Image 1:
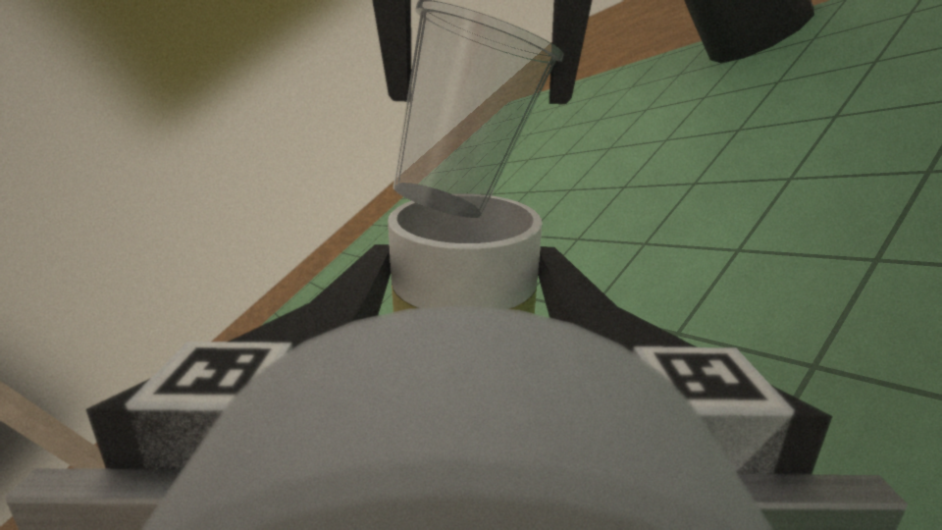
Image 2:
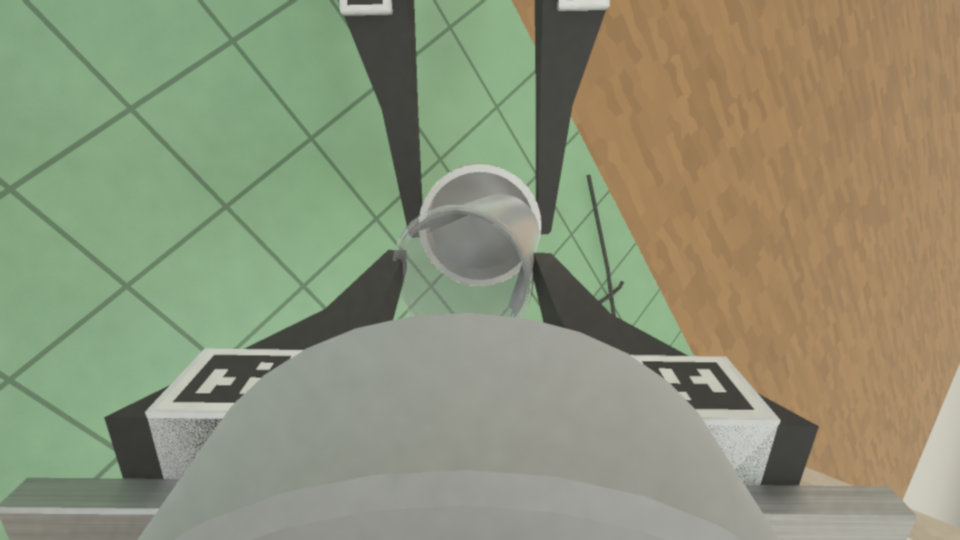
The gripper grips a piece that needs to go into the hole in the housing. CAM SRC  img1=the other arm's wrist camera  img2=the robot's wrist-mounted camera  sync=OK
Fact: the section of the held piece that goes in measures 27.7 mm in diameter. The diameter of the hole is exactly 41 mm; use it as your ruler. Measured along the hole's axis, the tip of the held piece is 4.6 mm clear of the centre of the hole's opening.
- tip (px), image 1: (438, 200)
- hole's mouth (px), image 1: (465, 216)
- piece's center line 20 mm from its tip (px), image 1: (458, 135)
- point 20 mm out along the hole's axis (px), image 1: (466, 150)
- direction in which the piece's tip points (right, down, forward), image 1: [-0.31, 0.91, 0.29]
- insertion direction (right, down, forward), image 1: [-0.02, 0.90, 0.43]
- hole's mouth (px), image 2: (479, 227)
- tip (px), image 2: (502, 231)
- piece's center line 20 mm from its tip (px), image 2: (487, 247)
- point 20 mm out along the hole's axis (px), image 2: (480, 235)
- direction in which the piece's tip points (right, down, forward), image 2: [0.29, -0.34, 0.90]
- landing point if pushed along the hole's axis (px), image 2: (501, 229)
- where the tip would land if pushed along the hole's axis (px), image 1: (438, 215)
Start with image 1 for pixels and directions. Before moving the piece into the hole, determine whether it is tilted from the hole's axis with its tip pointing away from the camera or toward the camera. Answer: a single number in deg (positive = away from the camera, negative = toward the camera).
-7
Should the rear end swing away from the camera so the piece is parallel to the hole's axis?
no
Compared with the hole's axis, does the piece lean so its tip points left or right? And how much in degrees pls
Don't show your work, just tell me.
left, 17°
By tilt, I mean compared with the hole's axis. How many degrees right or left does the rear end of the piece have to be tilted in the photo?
17° left.
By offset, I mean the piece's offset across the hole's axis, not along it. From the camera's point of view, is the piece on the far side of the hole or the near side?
The far side
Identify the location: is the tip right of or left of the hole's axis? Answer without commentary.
left
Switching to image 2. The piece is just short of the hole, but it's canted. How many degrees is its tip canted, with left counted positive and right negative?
-17°
